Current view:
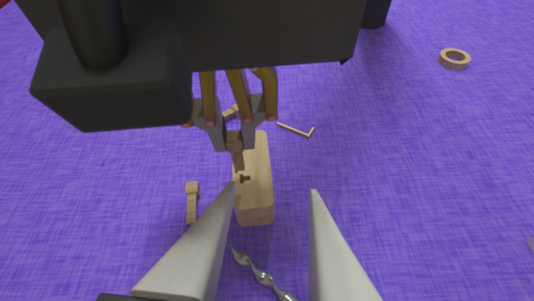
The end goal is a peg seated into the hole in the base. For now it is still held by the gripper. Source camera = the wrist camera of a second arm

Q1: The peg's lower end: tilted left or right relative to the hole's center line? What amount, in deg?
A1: 0°
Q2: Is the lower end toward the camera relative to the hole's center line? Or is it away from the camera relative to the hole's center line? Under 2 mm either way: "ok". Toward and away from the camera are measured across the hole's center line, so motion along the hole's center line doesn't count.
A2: ok
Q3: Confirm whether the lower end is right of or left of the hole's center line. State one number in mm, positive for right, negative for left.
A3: -2.7
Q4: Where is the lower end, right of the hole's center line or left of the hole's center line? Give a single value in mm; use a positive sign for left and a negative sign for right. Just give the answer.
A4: 2.7
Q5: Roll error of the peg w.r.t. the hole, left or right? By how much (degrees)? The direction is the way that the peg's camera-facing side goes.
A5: Hard to tell from this view: somewhere between 26° left and 4° right. I'd look again from closer, or from another side.
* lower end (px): (240, 169)
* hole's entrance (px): (245, 178)
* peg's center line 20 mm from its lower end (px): (237, 154)
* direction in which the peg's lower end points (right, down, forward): [0.03, 0.62, 0.78]
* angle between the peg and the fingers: 0°
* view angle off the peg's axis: 35°
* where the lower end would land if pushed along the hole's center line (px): (241, 178)
